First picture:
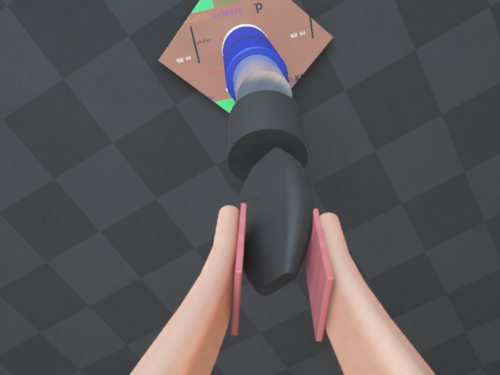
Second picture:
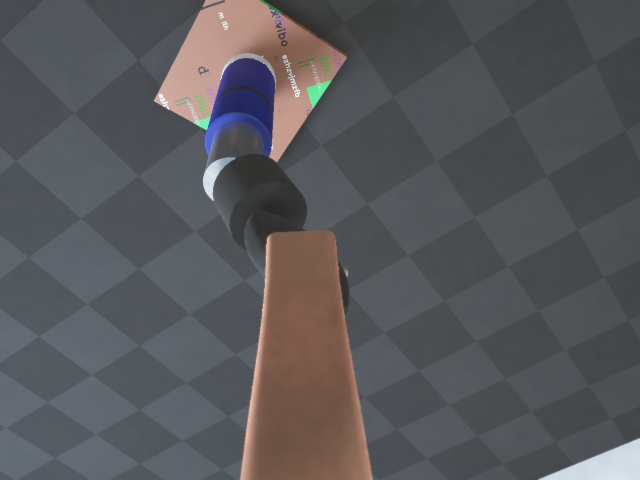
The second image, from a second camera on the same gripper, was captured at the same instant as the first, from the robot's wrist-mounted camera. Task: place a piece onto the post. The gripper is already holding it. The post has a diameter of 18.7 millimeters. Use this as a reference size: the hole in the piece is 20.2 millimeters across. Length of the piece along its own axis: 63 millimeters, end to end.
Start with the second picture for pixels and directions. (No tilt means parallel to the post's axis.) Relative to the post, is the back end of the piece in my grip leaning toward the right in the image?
Yes

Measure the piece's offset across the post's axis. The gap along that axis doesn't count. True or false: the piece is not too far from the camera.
True

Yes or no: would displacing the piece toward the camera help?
No
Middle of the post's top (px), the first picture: (264, 99)
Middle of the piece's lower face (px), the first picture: (265, 120)
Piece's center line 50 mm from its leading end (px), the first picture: (273, 240)
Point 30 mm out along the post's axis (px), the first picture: (275, 127)
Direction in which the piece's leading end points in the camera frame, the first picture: [-0.01, -0.72, 0.69]
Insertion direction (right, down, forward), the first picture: [-0.06, -0.44, 0.90]
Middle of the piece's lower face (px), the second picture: (249, 188)
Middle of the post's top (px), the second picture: (232, 183)
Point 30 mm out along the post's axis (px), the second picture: (223, 233)
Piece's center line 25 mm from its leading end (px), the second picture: (275, 228)
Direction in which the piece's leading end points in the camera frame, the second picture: [-0.38, -0.53, 0.76]
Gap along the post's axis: 4.3 mm
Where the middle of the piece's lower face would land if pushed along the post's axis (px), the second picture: (250, 181)
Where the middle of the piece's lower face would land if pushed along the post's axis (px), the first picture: (263, 116)
